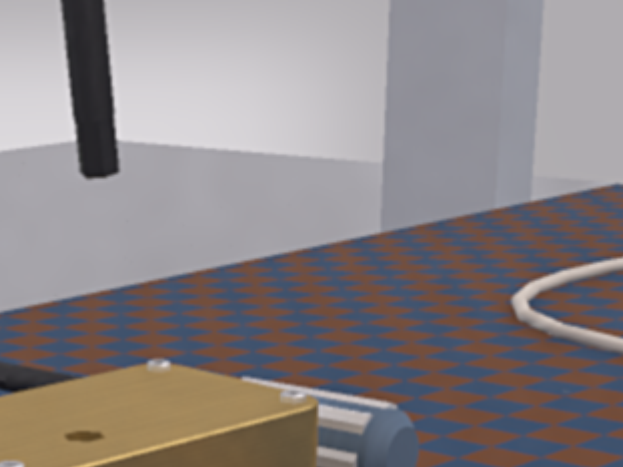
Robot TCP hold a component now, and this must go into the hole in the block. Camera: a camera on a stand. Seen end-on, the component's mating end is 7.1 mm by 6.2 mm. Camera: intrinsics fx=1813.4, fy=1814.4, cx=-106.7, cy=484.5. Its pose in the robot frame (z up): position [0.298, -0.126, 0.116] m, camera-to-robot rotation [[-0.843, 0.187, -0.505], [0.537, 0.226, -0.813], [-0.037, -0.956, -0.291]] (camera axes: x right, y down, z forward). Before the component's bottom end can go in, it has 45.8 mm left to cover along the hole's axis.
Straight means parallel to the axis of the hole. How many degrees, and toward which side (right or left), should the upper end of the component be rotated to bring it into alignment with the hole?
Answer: 5° to the right
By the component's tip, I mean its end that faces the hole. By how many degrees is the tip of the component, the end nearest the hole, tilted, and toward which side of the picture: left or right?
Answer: 5° to the right
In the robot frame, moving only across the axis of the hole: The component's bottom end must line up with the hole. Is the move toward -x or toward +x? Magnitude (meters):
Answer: 0.003 m +x
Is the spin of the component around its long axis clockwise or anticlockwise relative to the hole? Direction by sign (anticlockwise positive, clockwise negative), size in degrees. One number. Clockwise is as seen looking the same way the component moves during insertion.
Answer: 0
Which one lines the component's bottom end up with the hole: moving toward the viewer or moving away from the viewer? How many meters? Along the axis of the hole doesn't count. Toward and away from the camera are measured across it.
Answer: 0.001 m toward
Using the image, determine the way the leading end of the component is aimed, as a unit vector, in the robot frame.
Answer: [-0.15, -0.04, -0.99]
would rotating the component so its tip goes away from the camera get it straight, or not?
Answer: no
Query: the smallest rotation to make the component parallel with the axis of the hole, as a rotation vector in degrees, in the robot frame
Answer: [2, -9, 0]
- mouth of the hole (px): x=84, y=436
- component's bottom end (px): x=99, y=174
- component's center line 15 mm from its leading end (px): x=91, y=86
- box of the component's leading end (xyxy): [83, 169, 116, 179]
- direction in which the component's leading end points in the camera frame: [0.14, 0.91, 0.40]
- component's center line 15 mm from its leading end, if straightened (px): x=99, y=84
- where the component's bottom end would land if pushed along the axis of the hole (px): x=101, y=434
